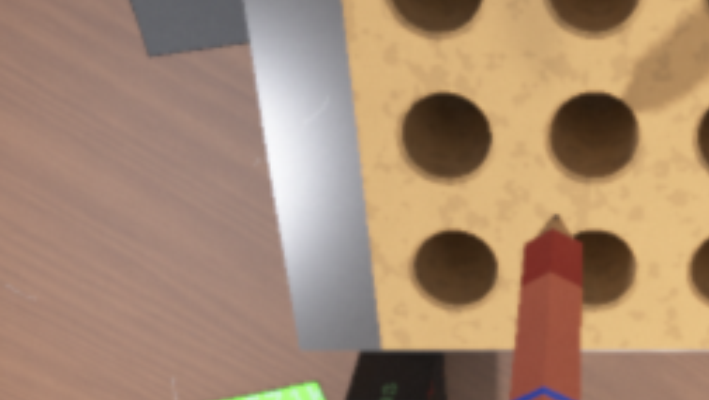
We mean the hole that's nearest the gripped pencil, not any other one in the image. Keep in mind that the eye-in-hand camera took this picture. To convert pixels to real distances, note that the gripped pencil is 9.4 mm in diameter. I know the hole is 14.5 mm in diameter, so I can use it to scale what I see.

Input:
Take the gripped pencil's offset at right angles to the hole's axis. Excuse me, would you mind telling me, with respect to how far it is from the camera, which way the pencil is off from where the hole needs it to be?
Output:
Too far from the camera
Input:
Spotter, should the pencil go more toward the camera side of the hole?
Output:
Yes
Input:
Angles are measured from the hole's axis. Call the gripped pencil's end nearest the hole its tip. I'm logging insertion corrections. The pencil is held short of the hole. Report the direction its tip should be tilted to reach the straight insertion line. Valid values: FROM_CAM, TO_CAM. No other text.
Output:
FROM_CAM
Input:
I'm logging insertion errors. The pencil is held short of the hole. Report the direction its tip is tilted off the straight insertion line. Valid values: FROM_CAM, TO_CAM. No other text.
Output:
TO_CAM
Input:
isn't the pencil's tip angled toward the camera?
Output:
yes
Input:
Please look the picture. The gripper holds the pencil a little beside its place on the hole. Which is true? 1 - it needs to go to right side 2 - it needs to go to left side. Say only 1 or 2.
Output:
1
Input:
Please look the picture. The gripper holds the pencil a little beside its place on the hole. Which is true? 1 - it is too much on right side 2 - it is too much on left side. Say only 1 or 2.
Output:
2
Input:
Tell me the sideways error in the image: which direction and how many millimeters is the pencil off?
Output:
Left, 5.5 mm
